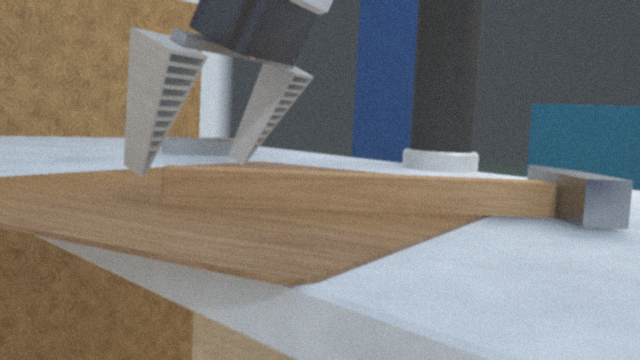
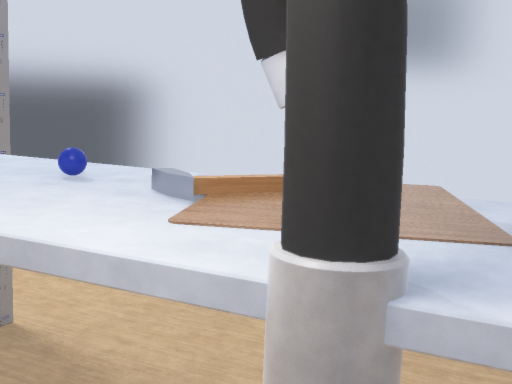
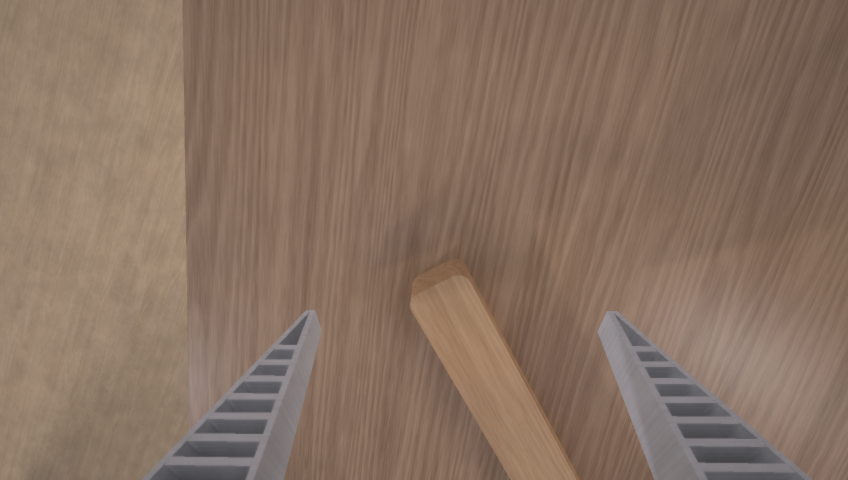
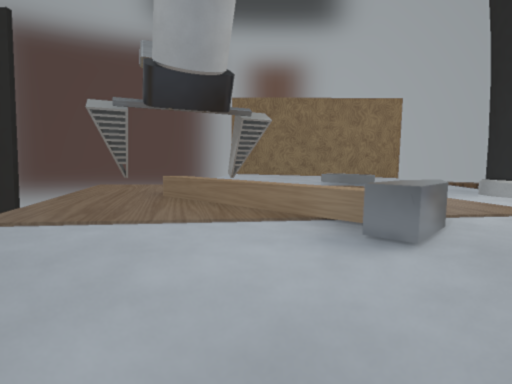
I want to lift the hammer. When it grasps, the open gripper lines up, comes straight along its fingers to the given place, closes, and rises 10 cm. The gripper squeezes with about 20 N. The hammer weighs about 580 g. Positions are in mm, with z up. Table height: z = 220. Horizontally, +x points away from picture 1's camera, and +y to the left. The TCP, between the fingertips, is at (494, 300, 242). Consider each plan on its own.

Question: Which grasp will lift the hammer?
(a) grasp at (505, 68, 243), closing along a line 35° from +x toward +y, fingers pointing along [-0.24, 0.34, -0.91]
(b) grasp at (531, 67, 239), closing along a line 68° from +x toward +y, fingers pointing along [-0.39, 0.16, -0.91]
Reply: (b)

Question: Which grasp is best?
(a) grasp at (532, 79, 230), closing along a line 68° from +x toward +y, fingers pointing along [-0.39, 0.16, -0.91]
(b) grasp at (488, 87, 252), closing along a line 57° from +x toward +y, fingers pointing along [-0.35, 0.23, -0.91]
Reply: (a)

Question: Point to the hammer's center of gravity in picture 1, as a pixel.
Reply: (544, 194)

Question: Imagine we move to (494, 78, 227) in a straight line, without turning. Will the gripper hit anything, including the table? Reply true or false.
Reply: true
